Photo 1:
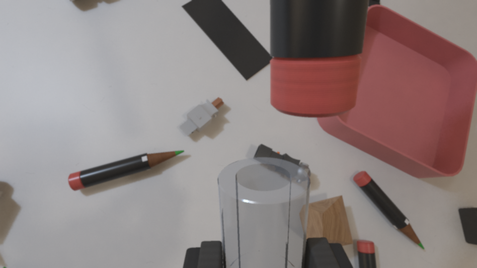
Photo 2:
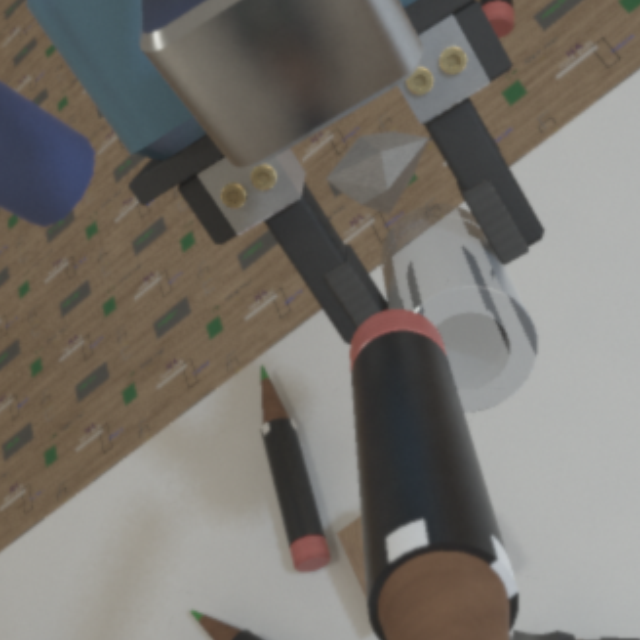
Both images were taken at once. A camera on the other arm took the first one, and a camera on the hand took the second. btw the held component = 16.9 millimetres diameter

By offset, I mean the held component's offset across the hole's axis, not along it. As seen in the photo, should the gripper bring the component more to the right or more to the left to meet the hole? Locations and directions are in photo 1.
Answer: It should bring it more to the left.

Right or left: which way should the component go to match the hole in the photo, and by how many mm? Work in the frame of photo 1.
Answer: Left, 11.6 mm

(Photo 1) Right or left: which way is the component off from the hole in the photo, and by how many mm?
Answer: Right, 11.6 mm

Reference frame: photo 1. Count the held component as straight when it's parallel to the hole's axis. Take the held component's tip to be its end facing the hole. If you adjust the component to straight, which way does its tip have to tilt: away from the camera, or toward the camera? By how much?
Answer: Toward the camera, 2.6 degrees

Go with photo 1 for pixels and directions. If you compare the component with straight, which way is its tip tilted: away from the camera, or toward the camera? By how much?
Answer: Away from the camera, 2.6 degrees

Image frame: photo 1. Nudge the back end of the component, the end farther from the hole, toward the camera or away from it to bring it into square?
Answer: Away from it

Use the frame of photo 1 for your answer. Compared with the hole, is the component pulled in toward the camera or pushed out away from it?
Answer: Pulled in

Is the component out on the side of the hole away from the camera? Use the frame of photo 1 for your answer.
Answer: No

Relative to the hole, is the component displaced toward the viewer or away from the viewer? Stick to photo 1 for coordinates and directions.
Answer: Toward the viewer
